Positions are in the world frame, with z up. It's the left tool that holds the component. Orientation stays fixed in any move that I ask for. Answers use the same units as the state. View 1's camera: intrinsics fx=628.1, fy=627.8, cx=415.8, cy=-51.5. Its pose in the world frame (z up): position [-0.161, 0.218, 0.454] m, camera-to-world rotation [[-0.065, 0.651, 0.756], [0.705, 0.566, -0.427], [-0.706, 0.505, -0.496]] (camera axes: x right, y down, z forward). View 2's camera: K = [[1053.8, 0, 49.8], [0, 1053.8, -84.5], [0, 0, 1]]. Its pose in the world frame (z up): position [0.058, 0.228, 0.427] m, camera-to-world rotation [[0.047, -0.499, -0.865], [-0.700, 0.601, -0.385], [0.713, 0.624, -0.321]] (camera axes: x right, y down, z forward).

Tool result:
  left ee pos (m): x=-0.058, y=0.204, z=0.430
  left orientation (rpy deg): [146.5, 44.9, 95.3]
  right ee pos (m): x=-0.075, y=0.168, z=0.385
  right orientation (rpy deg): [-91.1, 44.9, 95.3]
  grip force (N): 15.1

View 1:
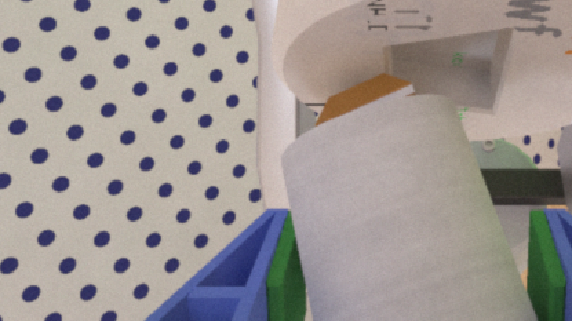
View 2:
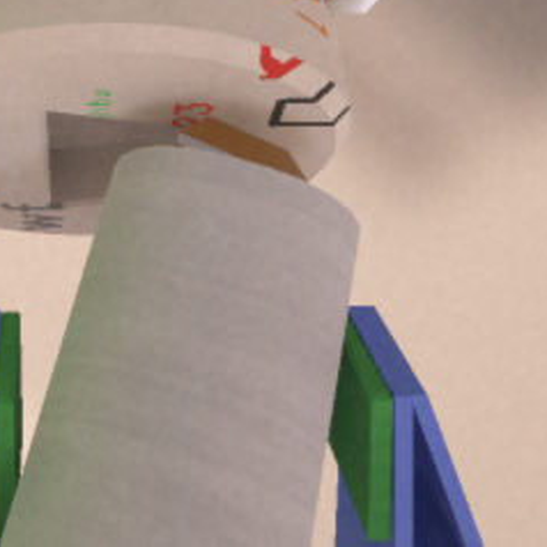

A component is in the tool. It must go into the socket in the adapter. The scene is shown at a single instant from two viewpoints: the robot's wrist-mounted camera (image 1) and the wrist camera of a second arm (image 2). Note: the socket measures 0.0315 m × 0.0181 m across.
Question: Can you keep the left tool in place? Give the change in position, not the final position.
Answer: x=0.000, y=0.000, z=0.000

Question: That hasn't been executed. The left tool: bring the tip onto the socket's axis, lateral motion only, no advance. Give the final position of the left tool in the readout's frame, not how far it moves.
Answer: x=-0.065, y=0.214, z=0.421
